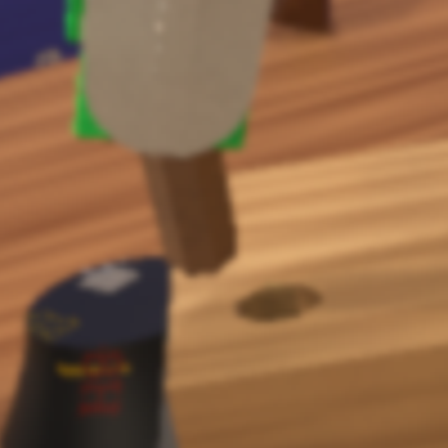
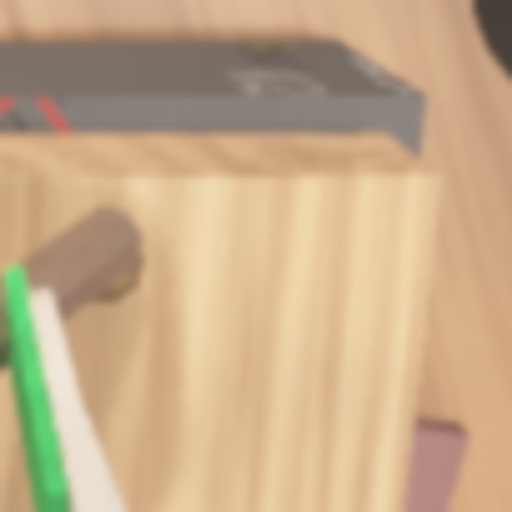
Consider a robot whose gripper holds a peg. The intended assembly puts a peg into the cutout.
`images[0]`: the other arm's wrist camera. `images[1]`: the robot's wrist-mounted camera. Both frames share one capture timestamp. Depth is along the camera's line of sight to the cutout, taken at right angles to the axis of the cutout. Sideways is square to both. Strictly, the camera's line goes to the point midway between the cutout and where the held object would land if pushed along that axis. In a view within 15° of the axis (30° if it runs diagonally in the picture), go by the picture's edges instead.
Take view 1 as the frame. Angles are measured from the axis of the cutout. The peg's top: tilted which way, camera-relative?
Toward the camera.
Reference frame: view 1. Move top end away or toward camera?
away
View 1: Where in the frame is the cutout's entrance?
x=278, y=301
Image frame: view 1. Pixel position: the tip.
x=201, y=245
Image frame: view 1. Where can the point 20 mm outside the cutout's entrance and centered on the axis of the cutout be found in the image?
x=253, y=160
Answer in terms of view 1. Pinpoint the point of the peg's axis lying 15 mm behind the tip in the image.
x=187, y=178
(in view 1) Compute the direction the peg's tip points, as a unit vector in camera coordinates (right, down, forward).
[0.05, 0.59, 0.80]
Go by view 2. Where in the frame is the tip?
x=111, y=239
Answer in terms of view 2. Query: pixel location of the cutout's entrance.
x=105, y=270
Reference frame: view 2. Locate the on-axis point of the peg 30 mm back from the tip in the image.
x=10, y=315
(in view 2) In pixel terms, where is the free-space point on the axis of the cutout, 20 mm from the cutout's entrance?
x=130, y=322
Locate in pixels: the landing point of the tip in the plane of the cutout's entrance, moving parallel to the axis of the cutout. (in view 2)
x=99, y=216
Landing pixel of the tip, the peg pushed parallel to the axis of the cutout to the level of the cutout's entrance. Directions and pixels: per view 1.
x=215, y=316
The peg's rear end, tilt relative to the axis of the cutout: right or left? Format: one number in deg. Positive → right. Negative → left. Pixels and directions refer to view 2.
-30.6
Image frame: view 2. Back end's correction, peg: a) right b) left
a
